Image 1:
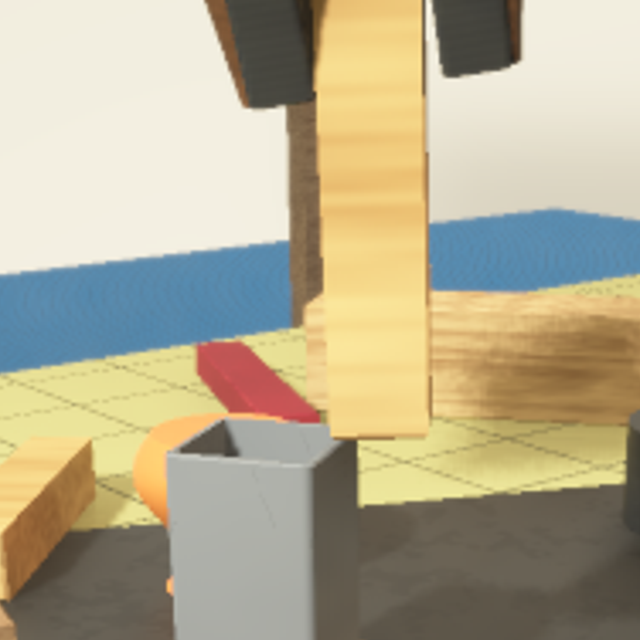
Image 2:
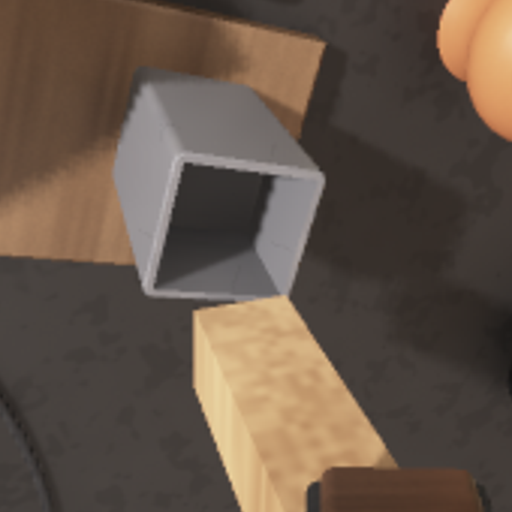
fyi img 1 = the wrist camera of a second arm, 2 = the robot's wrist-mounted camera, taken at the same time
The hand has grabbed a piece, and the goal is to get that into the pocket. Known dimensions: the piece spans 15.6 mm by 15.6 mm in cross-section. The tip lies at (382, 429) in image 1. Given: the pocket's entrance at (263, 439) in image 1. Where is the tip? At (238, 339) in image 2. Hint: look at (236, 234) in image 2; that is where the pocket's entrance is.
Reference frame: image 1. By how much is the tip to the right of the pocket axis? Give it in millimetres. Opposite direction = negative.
19.4
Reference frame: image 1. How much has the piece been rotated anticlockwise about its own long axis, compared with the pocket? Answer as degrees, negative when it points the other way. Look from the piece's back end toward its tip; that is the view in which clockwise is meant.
13
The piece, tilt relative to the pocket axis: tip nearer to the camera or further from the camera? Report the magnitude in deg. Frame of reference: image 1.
nearer, 2 degrees
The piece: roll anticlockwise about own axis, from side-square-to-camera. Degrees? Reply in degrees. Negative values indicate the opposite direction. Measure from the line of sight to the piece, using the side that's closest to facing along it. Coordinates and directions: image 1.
-4
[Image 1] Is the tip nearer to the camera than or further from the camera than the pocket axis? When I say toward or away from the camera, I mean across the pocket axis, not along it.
nearer
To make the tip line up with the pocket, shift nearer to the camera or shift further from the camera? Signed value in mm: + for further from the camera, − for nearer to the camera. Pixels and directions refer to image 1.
1.5
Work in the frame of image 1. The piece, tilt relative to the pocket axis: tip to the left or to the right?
right
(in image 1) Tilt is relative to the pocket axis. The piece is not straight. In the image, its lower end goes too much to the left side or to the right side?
right
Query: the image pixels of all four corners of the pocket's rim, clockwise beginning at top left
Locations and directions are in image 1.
(173, 452), (225, 418), (349, 428), (305, 463)
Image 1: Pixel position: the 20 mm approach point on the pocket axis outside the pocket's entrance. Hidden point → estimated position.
(259, 316)
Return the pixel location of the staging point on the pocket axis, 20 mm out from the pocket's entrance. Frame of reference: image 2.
(271, 303)
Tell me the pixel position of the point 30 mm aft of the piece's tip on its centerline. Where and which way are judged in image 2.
(301, 462)
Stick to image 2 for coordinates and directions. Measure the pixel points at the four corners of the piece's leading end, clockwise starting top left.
(198, 311), (279, 297), (276, 364), (198, 380)
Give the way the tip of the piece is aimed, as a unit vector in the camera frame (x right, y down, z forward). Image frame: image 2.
[-0.39, -0.39, 0.84]
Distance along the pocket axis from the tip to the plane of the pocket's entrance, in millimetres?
1.8 mm
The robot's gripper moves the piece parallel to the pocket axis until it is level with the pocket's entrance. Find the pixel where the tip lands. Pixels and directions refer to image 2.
(236, 332)
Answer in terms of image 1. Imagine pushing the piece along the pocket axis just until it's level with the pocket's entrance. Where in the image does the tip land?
(382, 440)
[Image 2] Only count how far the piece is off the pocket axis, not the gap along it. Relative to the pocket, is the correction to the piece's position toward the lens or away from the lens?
Toward the lens
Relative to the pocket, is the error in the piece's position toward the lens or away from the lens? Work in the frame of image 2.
Away from the lens
